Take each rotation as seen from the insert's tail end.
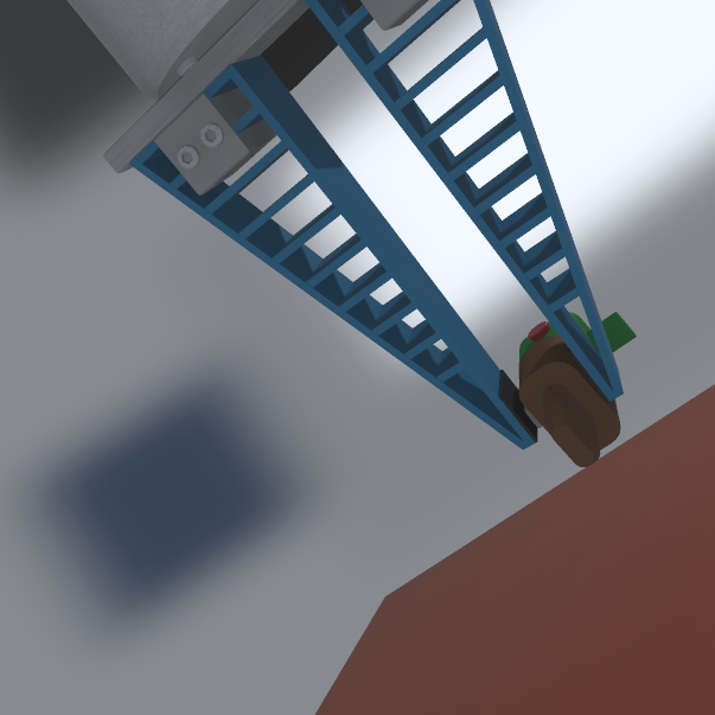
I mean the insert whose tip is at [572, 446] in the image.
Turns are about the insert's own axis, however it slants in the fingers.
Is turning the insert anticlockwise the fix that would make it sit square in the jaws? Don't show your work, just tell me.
Yes
